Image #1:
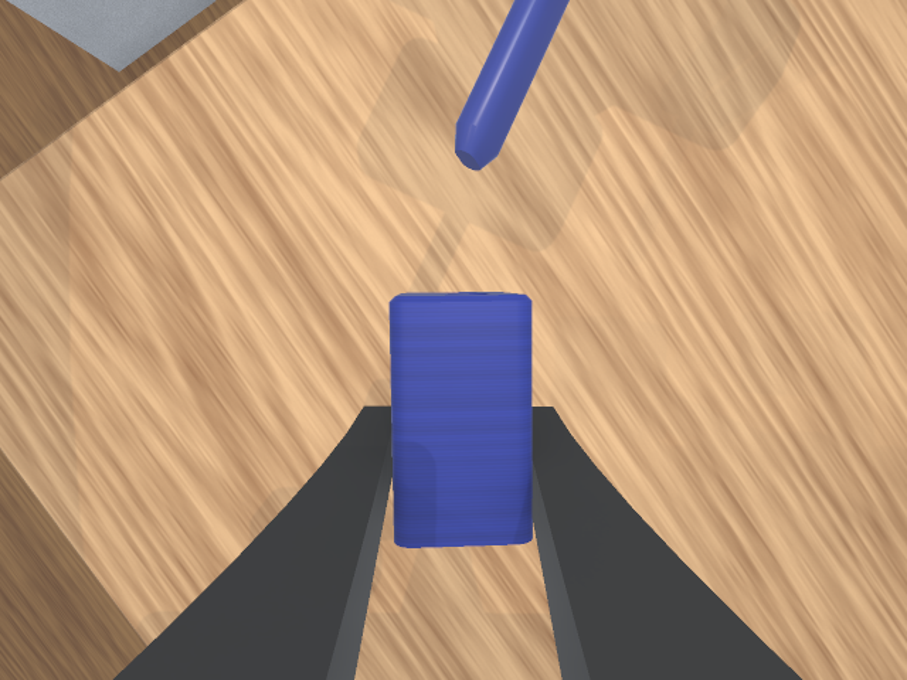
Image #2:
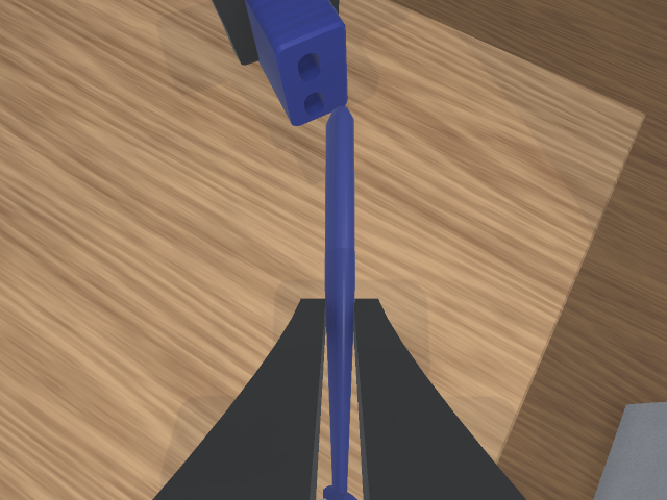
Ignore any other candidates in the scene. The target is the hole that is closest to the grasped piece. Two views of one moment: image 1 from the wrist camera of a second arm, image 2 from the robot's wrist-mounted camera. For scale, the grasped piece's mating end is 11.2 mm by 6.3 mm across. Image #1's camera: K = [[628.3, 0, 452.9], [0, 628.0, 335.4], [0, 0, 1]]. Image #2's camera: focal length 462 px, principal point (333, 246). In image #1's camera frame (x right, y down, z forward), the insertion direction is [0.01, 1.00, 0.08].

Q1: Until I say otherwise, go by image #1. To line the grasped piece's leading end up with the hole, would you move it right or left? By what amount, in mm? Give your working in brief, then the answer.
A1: Leading end at (467, 160), hole at (468, 294)
Gap along the axis ≈ 23.3 mm
Pushed straight in, it lands at (469, 294)
Its miss has a component of 0.4 px right
Scale that way ≈ 5.52 px/mm
Offset = 0.4 / 5.52 = 0.1 mm
Answer: left, 0.1 mm
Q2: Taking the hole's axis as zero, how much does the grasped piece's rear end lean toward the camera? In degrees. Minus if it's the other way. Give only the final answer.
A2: -12
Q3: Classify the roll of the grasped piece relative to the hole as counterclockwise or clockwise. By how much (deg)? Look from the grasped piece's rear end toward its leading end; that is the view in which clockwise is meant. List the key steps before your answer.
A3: Across its leading end, its midline runs from (458, 158) to (477, 162)
Matched to the hole, that would run from (457, 155) to (477, 165)
So it's rolled about 30° clockwise
Answer: clockwise, 30°
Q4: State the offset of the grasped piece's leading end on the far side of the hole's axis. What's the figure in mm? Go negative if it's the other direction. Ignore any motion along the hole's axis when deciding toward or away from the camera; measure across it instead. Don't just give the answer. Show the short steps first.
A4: Image #1: leading end at (467, 160), hole at (468, 294)
Image #2: leading end at (339, 111), hole at (309, 67)
Let g be the gap along the axis, d the offset away from image #1's camera, and s the offset to the right in image #1
s ≈ 0.1 mm
In image #1 it looks 23.2 mm out along the axis: 1.0 g + 0.02 d = 23.2
In image #2 it looks 15.3 mm out along the axis: 0.77 g + 0.6 d - 0.21 s = 15.3
Solving: g = 23.3 mm, d = -4.3 mm
Answer: -4.3
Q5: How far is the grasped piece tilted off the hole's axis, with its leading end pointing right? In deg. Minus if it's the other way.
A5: -25
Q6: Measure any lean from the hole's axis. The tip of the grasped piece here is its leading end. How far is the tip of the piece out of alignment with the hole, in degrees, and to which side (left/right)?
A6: 25 degrees, left
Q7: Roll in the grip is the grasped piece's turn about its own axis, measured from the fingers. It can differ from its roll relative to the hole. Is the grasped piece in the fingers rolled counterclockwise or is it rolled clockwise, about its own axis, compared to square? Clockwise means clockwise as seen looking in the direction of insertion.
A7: clockwise
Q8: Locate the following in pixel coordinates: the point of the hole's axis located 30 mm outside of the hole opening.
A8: (467, 127)
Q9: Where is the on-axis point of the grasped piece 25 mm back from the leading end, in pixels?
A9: (525, 38)
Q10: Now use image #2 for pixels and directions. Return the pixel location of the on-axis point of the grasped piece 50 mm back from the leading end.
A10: (339, 272)
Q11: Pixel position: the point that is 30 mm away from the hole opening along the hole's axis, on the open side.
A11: (348, 136)
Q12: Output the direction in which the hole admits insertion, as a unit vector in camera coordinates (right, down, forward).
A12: [-0.43, -0.84, 0.33]
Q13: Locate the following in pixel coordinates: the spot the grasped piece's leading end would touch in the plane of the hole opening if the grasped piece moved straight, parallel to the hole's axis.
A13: (308, 57)
